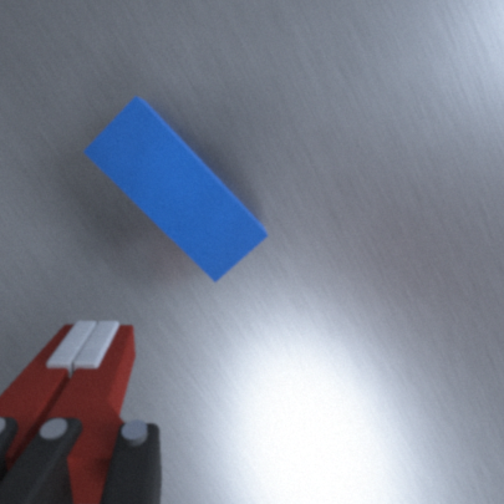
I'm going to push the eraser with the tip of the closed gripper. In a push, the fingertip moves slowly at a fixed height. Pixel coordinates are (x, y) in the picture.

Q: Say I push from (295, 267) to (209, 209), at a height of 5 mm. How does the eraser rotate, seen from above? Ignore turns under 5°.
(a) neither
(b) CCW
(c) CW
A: a
